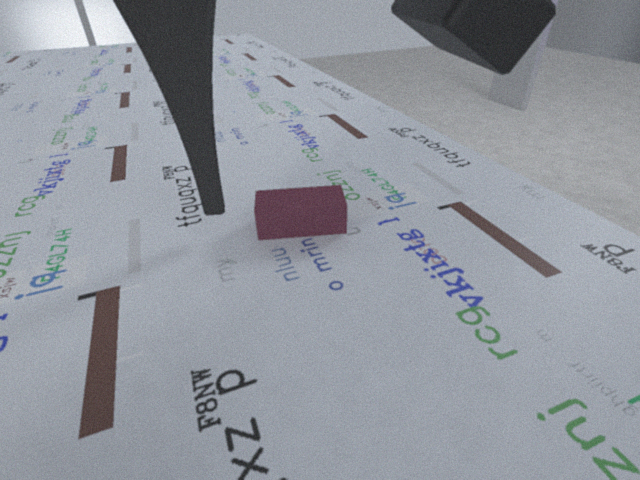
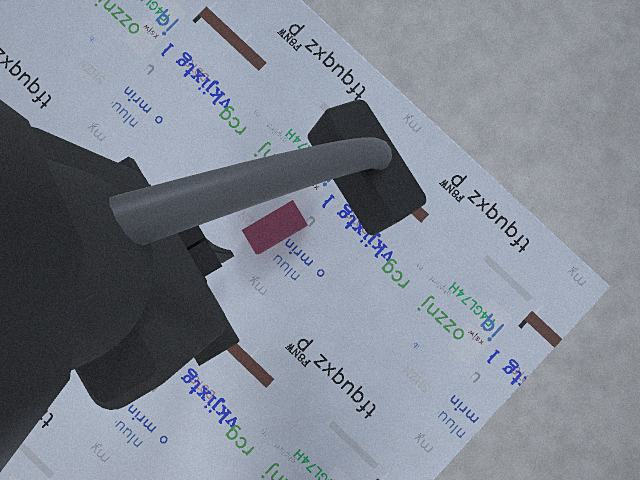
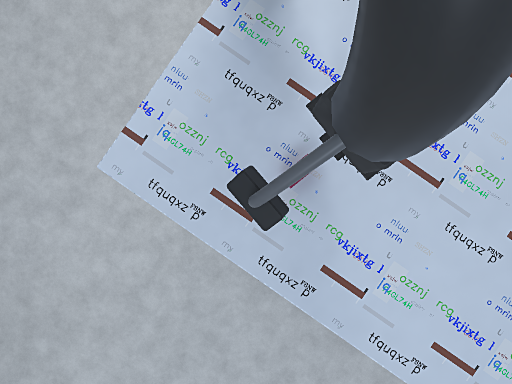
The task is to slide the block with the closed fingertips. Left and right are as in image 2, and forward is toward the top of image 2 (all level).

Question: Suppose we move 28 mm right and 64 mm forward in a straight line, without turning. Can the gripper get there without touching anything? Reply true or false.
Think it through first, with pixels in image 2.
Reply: Path of the gripper's tip: (227, 256) to (263, 173)
Height above the table: 12 mm to 12 mm
After 19 mm, a finger hits the block at (242, 231).
Answer: false
